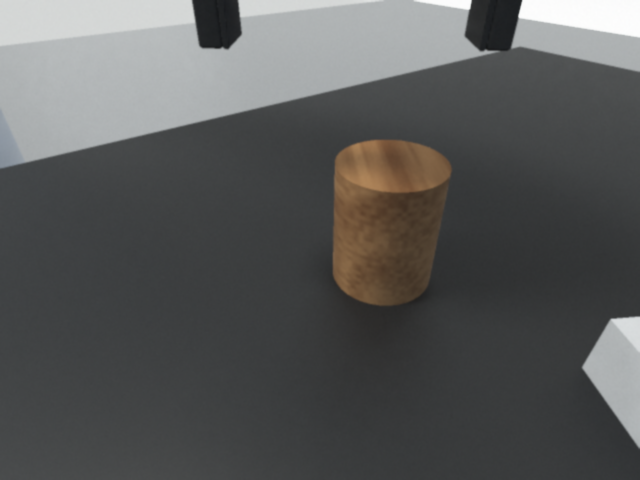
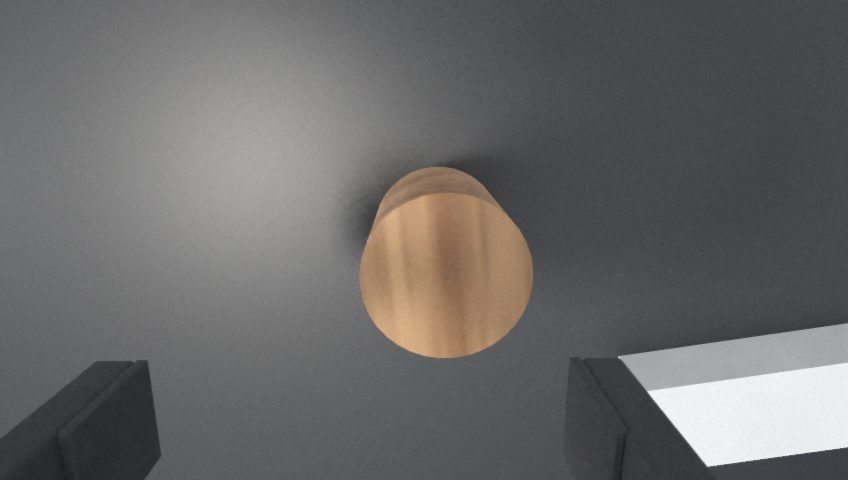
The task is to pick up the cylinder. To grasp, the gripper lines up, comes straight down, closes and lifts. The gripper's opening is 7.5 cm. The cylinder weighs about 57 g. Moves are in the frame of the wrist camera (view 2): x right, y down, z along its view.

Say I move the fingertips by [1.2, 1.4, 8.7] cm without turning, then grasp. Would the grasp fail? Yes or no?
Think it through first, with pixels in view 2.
Open fingertips: [319, 367] and [533, 365]
Their height above the table: 2.3 cm
Way in: clear.
Between the pads: nothing. They close 1.1 cm to the side of it.
Answer: Yes
